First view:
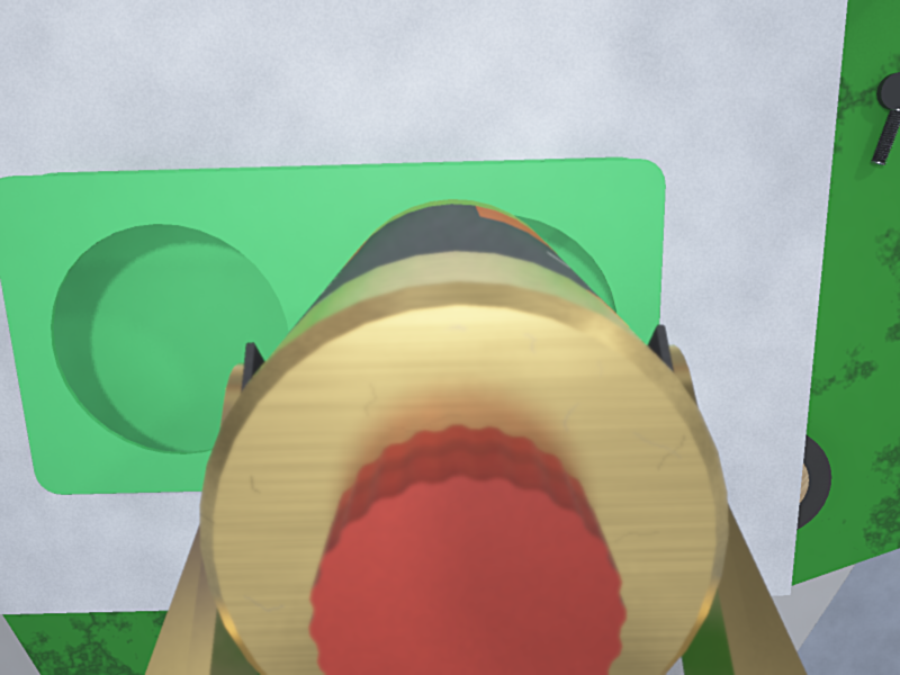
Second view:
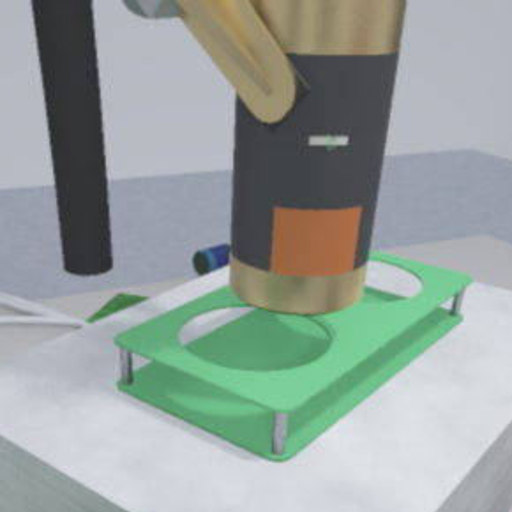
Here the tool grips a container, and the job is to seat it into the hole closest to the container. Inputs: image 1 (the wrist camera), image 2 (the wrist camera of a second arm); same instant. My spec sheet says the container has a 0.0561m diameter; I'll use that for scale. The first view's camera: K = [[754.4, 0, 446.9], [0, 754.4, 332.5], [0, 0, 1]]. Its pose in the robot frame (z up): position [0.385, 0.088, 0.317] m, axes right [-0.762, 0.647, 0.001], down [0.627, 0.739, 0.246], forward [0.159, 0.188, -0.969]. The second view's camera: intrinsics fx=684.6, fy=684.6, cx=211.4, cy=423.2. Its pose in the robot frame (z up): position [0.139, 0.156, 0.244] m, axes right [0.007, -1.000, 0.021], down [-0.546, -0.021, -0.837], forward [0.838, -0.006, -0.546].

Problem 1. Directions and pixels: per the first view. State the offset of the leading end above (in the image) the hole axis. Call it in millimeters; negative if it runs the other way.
10.7

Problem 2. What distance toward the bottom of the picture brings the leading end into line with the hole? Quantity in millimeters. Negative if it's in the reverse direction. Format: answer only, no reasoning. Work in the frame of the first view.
10.7
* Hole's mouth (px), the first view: (498, 334)
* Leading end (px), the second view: (295, 290)

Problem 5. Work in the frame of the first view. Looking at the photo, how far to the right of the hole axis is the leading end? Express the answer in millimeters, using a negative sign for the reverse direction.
-12.4
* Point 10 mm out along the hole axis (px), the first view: (500, 344)
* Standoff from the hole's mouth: 19.7 mm
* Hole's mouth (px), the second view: (254, 334)
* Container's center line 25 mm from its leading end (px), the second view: (300, 231)
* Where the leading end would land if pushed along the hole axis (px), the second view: (291, 332)
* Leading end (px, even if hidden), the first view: (454, 313)
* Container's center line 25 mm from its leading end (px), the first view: (455, 338)
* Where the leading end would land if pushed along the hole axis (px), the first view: (453, 297)
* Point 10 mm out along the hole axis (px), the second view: (255, 313)
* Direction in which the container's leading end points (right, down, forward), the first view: [0.00, -0.25, 0.97]
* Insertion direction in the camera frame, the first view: [0.00, -0.25, 0.97]

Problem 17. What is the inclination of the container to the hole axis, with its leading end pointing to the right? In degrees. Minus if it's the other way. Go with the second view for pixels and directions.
0

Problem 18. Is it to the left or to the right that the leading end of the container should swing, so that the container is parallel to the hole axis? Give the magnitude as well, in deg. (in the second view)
0°
